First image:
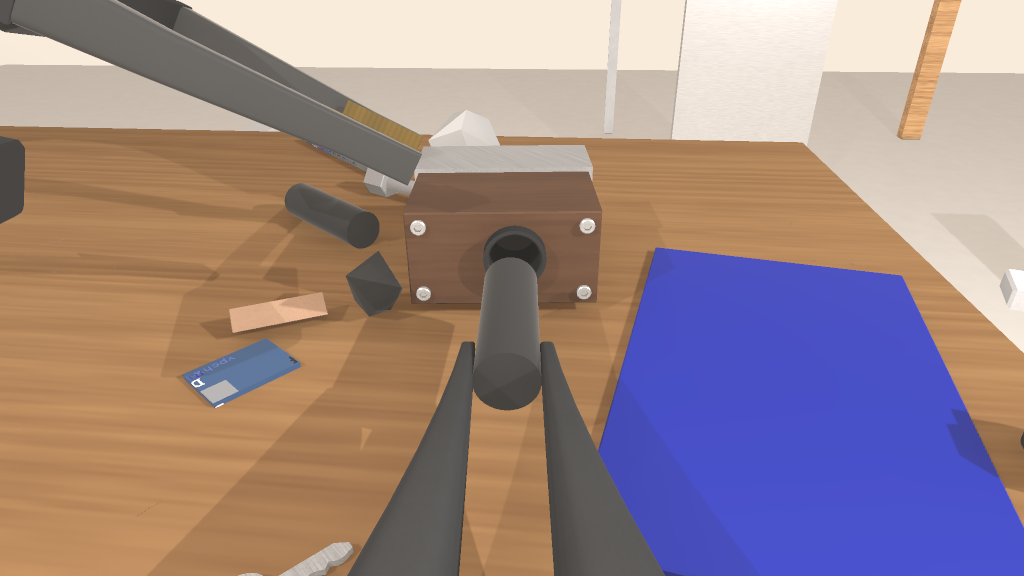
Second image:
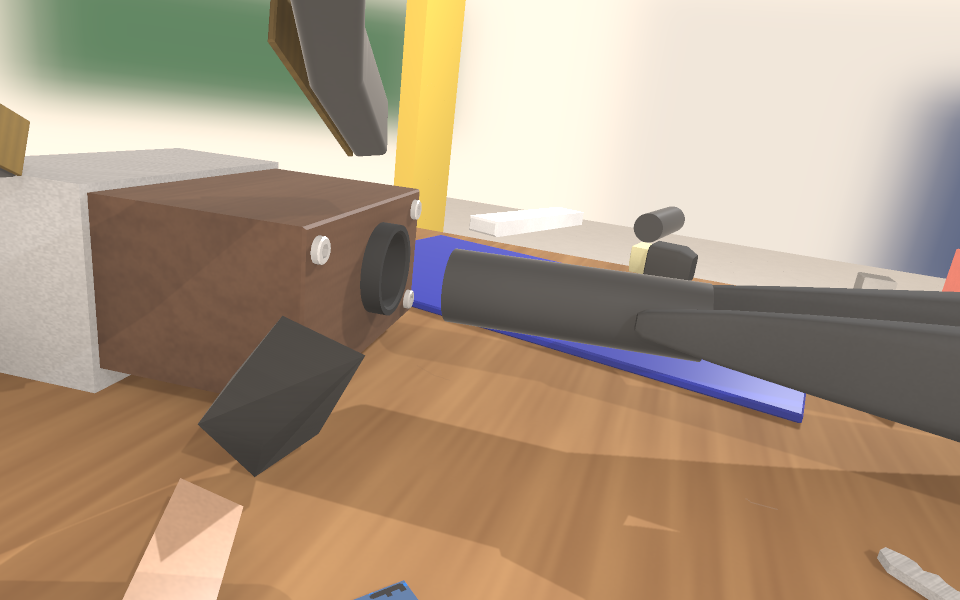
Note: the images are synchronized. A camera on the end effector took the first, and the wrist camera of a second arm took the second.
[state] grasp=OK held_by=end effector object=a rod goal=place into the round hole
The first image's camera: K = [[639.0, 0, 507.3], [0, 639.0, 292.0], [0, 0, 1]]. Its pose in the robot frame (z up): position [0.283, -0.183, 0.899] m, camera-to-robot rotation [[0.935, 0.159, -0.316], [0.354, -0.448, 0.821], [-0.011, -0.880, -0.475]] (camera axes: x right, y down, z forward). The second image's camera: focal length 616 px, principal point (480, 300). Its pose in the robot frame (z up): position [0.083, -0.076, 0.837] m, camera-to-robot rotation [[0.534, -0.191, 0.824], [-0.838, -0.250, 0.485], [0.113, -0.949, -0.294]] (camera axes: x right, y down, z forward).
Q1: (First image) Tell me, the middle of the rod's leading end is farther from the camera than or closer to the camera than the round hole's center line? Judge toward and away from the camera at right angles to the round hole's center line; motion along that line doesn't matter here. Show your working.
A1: The first image: tip at (510, 281), round hole at (514, 260)
The second image: tip at (451, 285), round hole at (395, 270)
Let g be the gap along the axis, d the offset away from the first image's camera, and s the offset to the right in the first image
s ≈ -1.6 mm
In the first image it looks 7.7 mm out along the axis: 0.43 g + 0.9 d + 0.01 s = 7.7
In the second image it looks 14.7 mm out along the axis: 0.95 g + 0.08 d + 0.29 s = 14.7
Solving: g = 15.9 mm, d = 1.0 mm
Final answer: Farther

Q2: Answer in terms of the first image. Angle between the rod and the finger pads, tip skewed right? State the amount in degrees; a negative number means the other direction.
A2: 1

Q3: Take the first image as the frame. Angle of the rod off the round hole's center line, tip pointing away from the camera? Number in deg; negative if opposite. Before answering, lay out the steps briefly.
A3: Tip at (510, 281)
50 mm back along its center line: (507, 356)
If it were straight, that would be at (511, 360)
The difference has a component of 3.6 px closer to the camera
At about 2.86 px/mm, that's 3.6 / 2.86 = 1.3 mm
Its back end leans asin(1.3 / 50) = 1° that way, so its tip points farther from the camera
Final answer: 1

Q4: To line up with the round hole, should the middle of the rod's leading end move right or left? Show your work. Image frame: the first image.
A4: Tip at (510, 281), round hole at (514, 260)
Gap along the axis ≈ 15.8 mm
Pushed straight in, it lands at (510, 262)
Its miss has a component of 4.1 px left
Scale that way ≈ 2.62 px/mm
Offset = 4.1 / 2.62 = 1.6 mm
Final answer: Right
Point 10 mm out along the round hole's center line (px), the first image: (514, 271)
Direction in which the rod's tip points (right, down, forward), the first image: [0.02, -0.45, 0.89]
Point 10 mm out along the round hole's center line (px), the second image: (431, 276)
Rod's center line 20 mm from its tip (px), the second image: (528, 296)
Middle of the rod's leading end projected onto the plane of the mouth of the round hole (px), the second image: (393, 275)

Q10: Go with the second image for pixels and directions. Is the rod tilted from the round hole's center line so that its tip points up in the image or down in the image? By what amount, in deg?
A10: 1° down
